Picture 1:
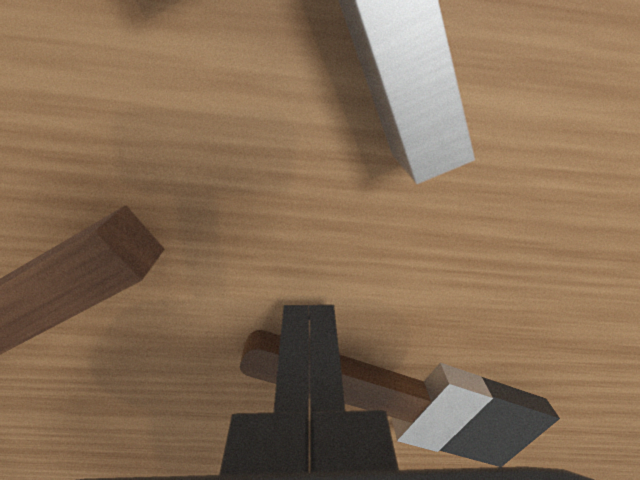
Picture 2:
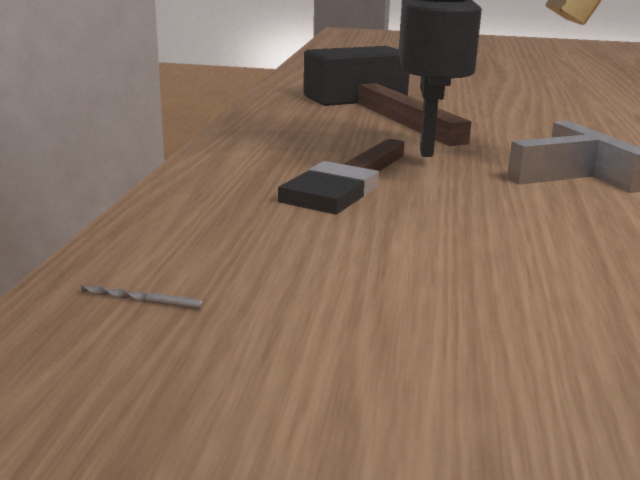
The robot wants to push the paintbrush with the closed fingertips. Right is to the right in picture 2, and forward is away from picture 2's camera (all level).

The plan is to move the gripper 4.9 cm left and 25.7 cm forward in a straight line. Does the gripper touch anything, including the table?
Yes
